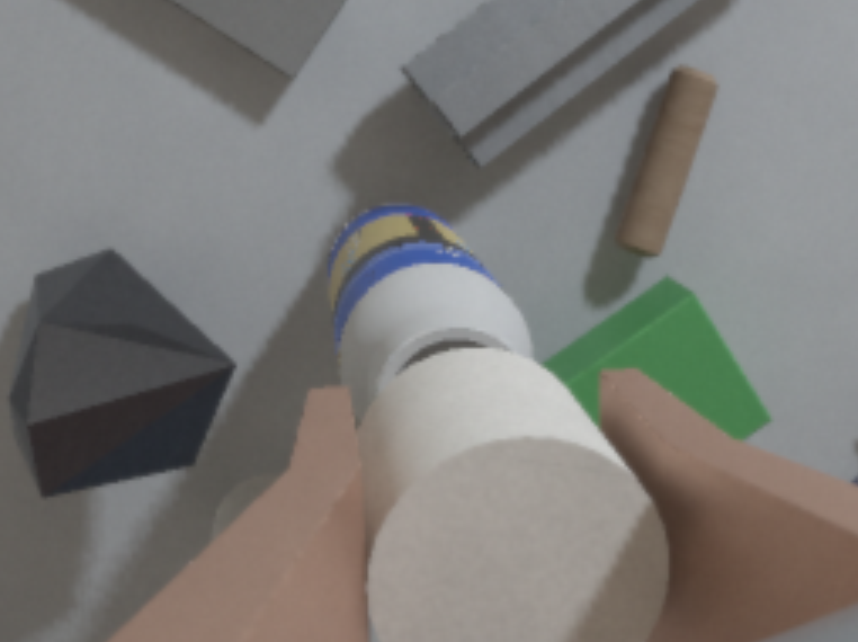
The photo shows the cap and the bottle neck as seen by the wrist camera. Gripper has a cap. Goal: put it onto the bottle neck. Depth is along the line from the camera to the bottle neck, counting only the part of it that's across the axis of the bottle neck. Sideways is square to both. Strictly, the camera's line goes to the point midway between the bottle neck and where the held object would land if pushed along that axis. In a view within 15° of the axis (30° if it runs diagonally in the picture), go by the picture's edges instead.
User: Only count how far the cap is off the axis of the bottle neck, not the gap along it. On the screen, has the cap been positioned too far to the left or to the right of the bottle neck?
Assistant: It has been positioned too far to the left.
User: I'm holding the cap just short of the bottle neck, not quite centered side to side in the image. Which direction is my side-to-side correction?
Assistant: Rightward.
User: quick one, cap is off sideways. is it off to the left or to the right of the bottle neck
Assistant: to the left
